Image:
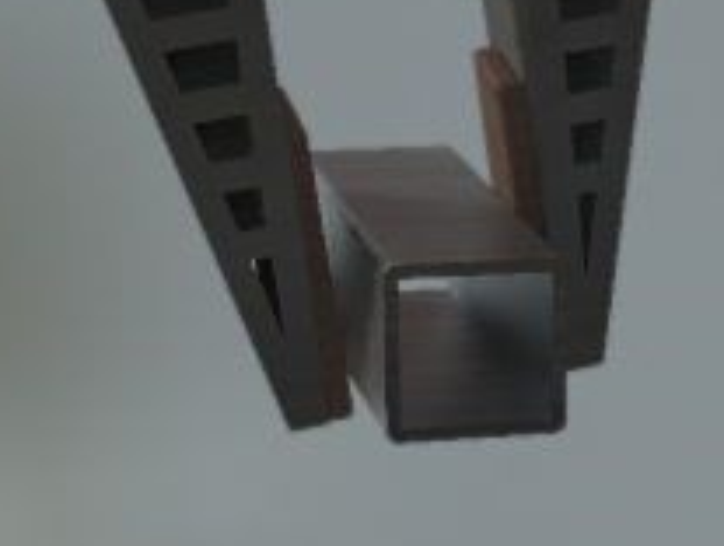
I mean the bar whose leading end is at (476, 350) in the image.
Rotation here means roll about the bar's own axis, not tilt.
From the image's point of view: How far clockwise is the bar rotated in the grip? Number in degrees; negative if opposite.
+9.2
